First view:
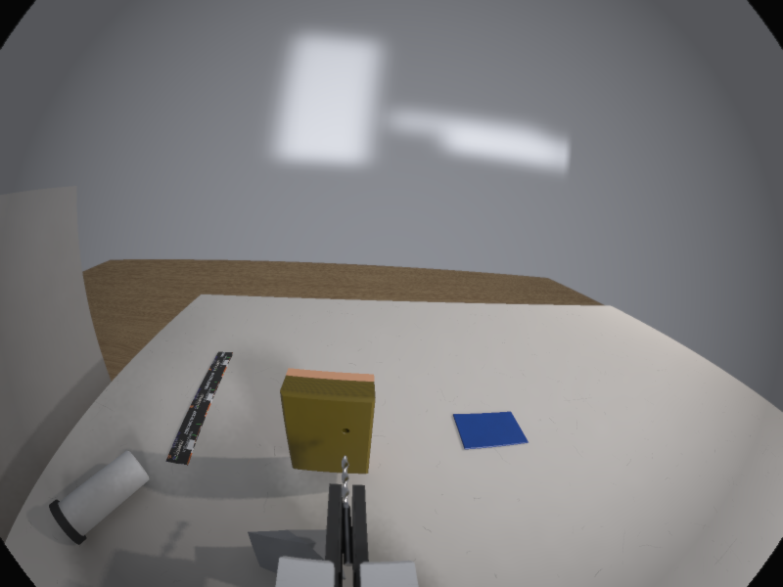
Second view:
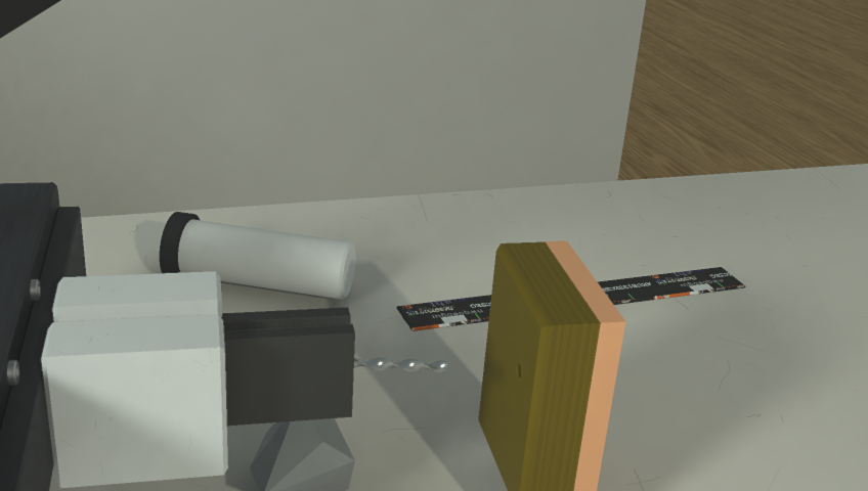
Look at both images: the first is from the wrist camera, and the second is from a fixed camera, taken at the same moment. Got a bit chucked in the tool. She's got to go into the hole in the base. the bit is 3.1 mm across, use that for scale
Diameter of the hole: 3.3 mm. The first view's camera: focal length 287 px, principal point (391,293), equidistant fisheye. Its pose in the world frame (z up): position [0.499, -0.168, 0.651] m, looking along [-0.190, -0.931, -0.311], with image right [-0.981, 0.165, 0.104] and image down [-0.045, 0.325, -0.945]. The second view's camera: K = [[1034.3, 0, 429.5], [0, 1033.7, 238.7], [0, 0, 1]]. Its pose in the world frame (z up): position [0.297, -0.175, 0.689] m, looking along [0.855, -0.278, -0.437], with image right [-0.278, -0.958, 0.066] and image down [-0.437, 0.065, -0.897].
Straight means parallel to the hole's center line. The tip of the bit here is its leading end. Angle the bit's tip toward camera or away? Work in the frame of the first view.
toward

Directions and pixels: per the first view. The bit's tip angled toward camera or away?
away

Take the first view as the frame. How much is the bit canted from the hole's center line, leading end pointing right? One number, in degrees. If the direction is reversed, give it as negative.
-2

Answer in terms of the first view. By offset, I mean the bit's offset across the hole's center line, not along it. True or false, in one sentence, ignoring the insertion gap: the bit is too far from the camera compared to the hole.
False, it is not too far from the camera.

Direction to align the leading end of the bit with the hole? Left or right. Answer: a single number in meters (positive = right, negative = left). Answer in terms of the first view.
0.000
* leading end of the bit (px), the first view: (345,458)
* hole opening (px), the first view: (345,431)
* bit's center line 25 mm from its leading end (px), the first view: (346,504)
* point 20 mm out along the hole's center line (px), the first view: (344,464)
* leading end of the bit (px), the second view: (445,366)
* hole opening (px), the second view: (518,370)
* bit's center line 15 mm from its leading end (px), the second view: (385,364)
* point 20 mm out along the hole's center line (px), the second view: (439,375)
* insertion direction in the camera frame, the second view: [0.98, -0.03, 0.21]
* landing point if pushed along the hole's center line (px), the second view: (520,362)
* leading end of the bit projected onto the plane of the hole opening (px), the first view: (346,427)
